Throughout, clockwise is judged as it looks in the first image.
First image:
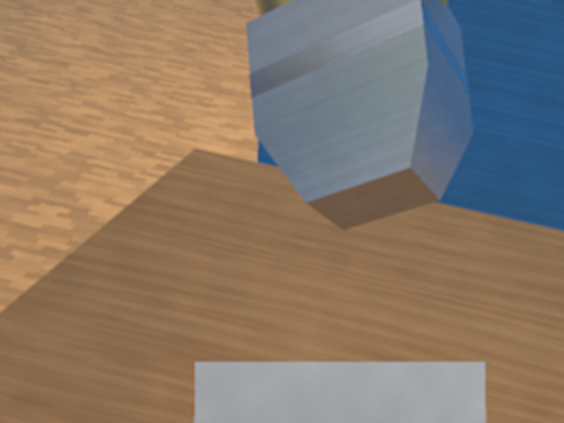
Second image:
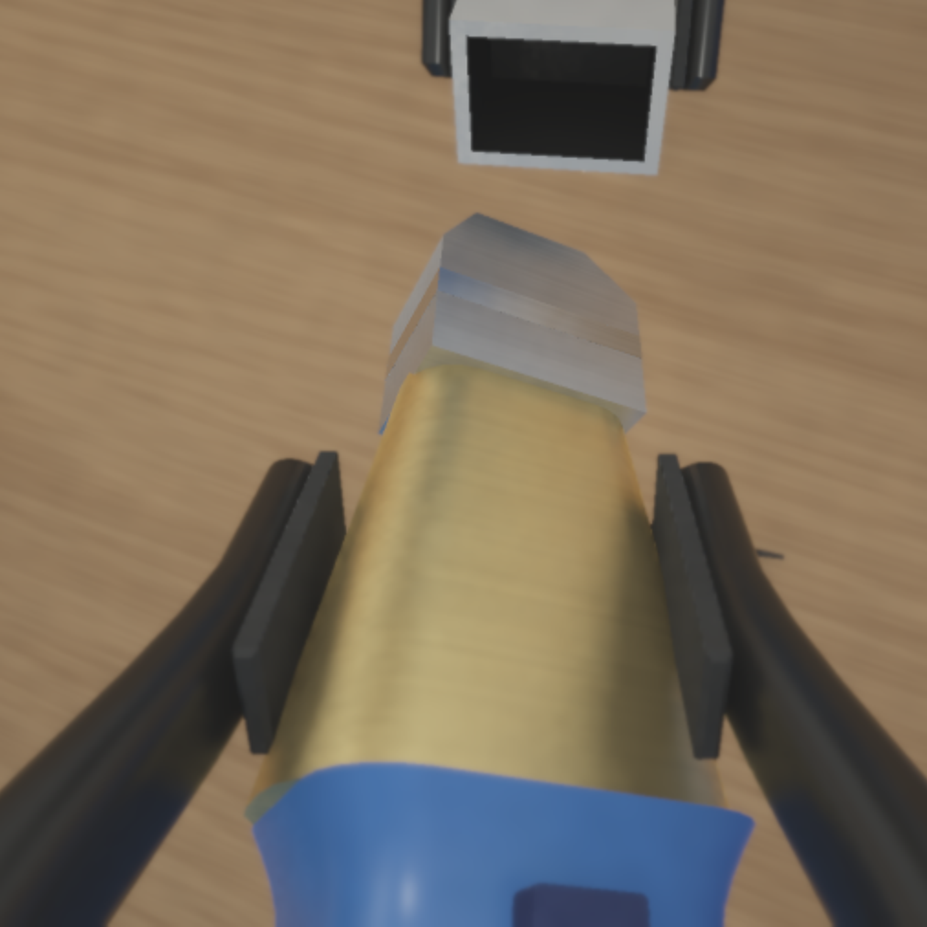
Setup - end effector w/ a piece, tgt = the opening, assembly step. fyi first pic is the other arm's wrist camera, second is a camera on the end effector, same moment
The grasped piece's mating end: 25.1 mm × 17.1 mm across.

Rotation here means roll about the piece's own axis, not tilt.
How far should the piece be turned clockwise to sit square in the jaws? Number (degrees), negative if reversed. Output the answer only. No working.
26.0

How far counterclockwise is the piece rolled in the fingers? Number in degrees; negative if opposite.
26.0

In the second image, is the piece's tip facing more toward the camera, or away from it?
away

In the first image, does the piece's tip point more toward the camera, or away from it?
toward
